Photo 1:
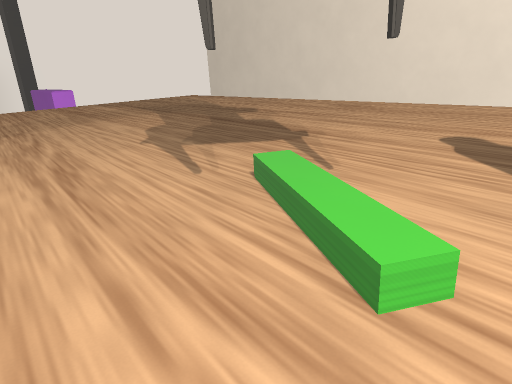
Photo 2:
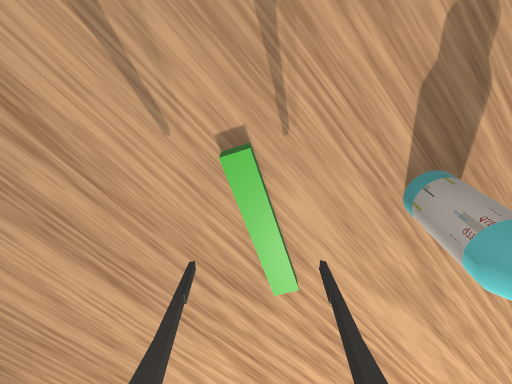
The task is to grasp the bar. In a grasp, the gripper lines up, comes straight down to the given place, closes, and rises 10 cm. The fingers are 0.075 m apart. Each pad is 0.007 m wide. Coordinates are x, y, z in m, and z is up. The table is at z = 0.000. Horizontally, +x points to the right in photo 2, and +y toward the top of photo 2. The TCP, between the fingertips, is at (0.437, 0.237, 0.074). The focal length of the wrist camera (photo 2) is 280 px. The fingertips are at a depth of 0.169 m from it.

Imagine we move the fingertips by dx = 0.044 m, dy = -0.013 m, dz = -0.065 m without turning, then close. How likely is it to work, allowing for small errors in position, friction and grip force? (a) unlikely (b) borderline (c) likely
a

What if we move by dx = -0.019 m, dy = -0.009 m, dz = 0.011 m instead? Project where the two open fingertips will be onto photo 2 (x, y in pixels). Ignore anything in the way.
(160, 290) and (288, 290)

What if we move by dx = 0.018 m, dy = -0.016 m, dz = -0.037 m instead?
(230, 248) and (330, 247)

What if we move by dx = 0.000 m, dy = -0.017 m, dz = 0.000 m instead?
(198, 285) and (316, 285)

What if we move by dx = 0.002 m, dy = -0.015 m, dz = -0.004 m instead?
(202, 279) and (319, 279)
